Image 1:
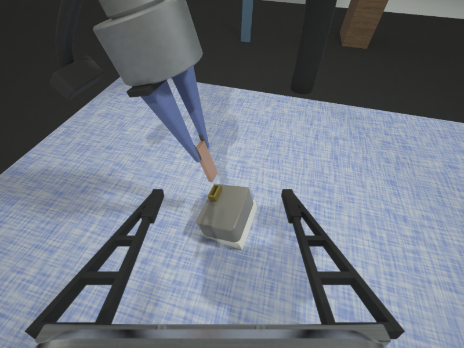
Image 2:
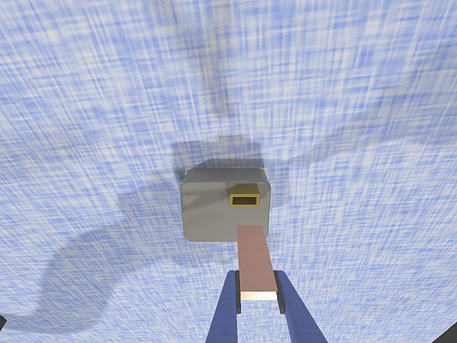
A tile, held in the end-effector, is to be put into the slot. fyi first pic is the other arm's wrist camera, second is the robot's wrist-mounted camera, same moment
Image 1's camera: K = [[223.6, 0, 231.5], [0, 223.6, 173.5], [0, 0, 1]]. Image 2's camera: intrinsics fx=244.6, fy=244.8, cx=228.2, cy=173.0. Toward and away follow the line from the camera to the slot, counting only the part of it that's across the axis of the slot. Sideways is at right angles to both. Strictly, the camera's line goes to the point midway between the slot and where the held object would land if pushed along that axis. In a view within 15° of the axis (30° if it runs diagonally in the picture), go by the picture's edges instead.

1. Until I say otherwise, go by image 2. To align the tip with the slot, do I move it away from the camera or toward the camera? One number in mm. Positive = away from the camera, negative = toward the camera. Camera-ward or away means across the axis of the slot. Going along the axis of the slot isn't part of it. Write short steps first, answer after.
Image 2: tip at (249, 228), slot at (244, 200)
Image 1: tip at (213, 177), slot at (214, 190)
Let g be the gap along the axis, d the offset away from image 2's camera, and s the offset to the right in image 2
s ≈ 0.8 mm
In image 2 it looks 20.4 mm out along the axis: 0.46 g + 0.89 d = 20.4
In image 1 it looks 17.2 mm out along the axis: 0.73 g - 0.39 d + 0.57 s = 17.2
Solving: g = 27.6 mm, d = 8.7 mm
=> -8.7

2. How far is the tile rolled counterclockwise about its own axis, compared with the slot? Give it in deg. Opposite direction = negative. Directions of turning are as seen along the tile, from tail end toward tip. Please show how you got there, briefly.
Across its tip, its midline runs from (236, 228) to (262, 228)
Matched to the slot, that would run from (236, 228) to (262, 228)
So it's rolled about 0°
=> 0
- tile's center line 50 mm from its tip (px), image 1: (201, 150)
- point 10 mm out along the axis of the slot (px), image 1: (211, 185)
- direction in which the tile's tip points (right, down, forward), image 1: [0.25, 0.70, 0.67]
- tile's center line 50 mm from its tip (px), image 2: (256, 282)
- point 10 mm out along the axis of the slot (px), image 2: (245, 206)
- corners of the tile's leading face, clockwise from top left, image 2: (236, 224), (262, 224), (262, 232), (236, 232)
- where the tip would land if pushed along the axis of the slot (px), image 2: (246, 209)
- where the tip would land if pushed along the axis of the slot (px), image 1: (219, 189)
